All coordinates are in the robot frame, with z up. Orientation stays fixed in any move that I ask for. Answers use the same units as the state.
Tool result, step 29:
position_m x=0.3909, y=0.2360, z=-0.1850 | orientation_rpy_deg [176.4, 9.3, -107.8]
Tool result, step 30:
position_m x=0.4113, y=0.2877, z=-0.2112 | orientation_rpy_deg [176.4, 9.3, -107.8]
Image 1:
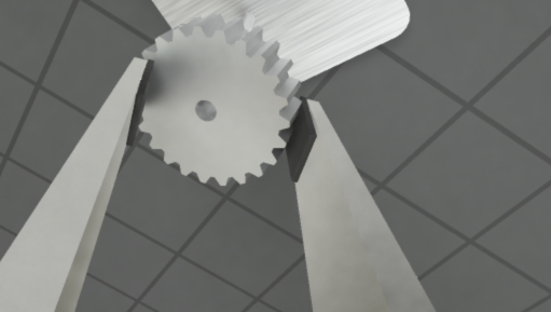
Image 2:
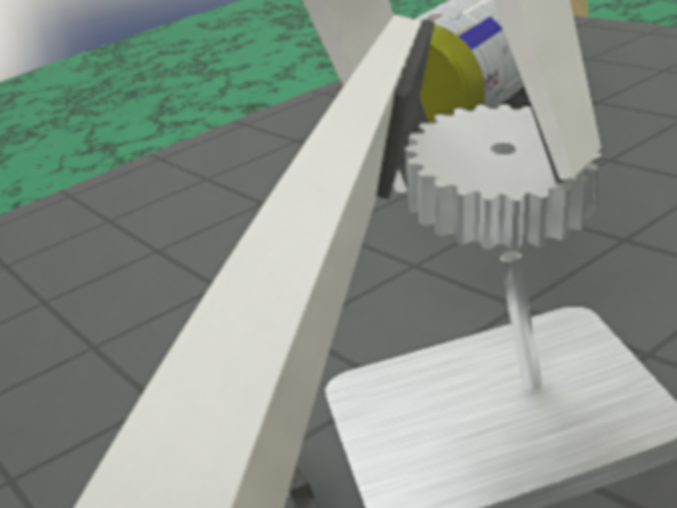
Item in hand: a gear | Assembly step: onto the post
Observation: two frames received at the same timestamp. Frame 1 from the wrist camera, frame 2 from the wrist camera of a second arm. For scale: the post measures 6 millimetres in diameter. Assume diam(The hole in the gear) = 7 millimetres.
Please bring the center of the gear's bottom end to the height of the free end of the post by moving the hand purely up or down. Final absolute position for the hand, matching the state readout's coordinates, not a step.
x=0.4113, y=0.2877, z=-0.2277
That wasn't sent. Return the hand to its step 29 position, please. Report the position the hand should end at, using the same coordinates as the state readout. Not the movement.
x=0.3909, y=0.2360, z=-0.1850
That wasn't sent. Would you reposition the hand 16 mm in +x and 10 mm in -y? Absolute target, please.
x=0.4273, y=0.2777, z=-0.2112
